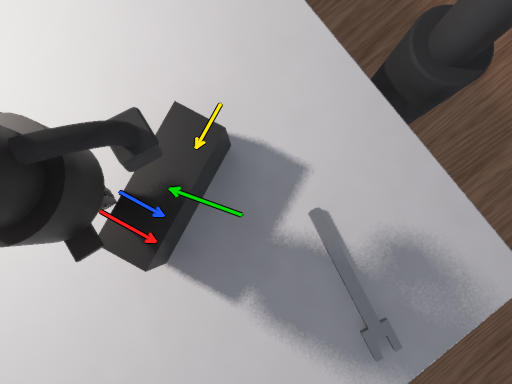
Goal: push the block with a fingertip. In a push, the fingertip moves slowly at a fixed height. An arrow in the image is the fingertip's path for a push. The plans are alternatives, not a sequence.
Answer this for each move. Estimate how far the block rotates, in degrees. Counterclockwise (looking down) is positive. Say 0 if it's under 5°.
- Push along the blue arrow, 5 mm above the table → 33
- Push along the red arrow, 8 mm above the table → 32
